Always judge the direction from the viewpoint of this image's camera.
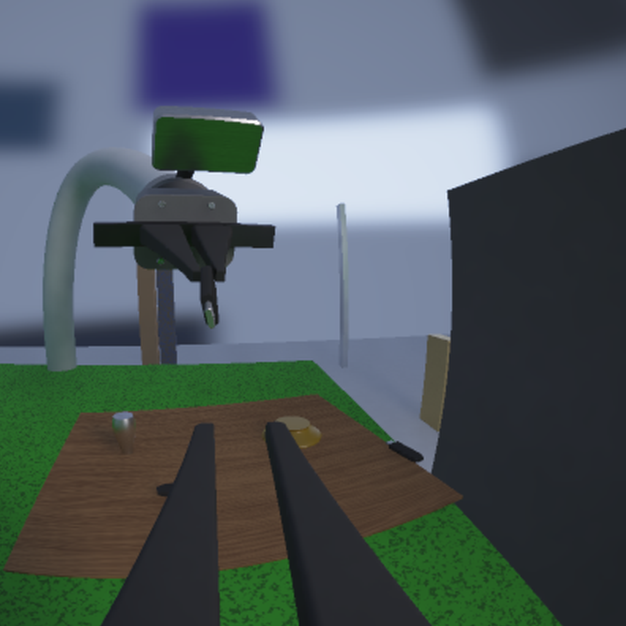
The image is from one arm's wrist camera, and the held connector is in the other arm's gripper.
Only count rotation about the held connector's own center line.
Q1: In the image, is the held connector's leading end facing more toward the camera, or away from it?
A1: Toward
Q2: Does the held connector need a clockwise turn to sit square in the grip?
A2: Yes
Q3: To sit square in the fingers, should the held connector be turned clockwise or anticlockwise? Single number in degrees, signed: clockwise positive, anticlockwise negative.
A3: 16
